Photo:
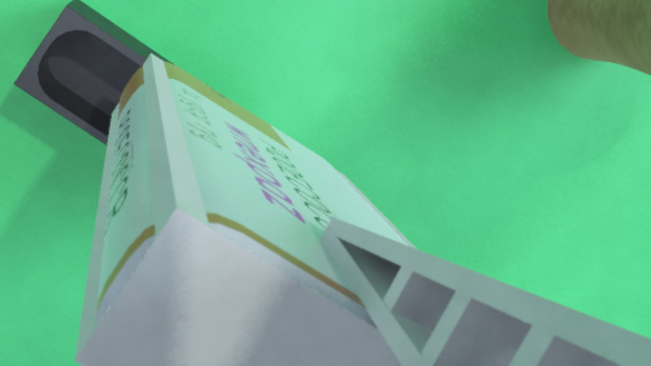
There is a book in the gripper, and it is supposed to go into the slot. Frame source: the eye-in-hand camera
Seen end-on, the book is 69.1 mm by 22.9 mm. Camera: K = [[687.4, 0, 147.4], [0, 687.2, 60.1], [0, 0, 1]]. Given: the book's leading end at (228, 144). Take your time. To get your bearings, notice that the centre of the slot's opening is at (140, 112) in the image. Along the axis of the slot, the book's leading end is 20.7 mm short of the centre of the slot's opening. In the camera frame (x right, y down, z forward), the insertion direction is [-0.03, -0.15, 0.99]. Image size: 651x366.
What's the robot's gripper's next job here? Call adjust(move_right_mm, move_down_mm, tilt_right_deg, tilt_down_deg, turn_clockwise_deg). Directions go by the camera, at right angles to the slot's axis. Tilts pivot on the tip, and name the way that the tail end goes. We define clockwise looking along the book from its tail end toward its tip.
adjust(-25.5, -4.9, 0, 0, 2)
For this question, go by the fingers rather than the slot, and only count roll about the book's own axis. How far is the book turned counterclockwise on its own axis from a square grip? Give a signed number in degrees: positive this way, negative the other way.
-7.1
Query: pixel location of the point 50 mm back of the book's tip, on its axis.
(258, 204)
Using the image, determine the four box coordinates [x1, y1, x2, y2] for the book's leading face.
[122, 65, 331, 219]
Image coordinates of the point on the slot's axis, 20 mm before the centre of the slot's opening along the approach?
(141, 127)
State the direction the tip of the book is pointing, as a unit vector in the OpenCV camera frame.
[-0.02, -0.14, 0.99]
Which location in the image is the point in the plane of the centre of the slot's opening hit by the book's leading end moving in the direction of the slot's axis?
(219, 126)
